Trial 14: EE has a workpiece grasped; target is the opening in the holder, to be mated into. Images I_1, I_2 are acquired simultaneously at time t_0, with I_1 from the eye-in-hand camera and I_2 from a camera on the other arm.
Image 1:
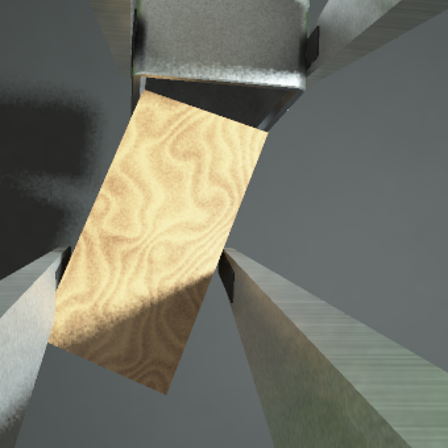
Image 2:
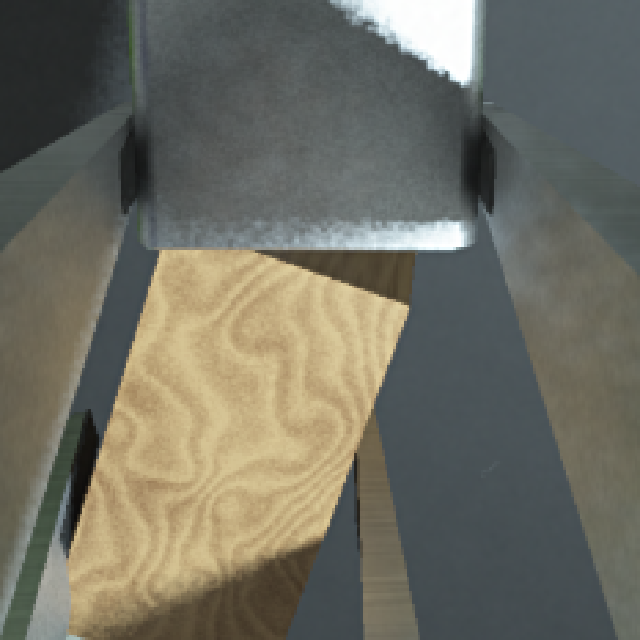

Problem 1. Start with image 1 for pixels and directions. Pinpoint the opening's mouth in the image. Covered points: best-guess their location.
(207, 110)
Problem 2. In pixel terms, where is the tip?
(203, 133)
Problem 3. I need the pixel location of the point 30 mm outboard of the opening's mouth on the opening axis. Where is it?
(200, 206)
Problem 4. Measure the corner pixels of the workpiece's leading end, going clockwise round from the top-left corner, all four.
(143, 89), (268, 132), (253, 169), (153, 133)
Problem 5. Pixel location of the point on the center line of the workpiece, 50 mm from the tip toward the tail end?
(142, 282)
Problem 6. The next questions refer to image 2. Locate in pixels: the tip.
(306, 221)
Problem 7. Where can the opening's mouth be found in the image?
(307, 190)
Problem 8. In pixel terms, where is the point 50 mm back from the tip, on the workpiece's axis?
(219, 479)
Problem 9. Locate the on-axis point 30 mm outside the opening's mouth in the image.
(307, 362)
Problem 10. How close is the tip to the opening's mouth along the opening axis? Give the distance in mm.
6 mm
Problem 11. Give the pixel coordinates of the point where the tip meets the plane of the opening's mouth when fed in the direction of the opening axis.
(306, 183)
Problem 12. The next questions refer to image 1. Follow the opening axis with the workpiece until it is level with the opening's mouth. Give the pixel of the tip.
(204, 113)
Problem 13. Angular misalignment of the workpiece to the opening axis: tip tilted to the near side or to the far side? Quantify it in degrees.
Far side, 2°
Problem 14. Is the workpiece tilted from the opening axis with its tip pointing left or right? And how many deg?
Right, 17°
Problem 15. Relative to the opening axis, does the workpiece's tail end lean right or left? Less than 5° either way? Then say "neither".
Left
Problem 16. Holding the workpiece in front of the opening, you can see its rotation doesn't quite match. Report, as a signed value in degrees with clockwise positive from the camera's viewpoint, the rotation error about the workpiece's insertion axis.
-8 degrees
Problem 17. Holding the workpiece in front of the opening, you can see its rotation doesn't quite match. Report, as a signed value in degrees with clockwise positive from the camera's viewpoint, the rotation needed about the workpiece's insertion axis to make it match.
+8 degrees
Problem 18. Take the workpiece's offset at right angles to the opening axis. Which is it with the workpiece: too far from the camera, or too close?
Too far from the camera, 3 mm.
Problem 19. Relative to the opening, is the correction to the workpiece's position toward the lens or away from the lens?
Toward the lens
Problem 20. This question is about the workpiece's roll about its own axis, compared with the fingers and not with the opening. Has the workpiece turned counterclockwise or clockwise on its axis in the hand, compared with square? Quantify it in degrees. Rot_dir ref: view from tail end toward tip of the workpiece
Counterclockwise, 6°
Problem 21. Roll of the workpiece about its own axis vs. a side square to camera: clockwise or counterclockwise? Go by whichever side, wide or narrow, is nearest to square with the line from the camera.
Counterclockwise
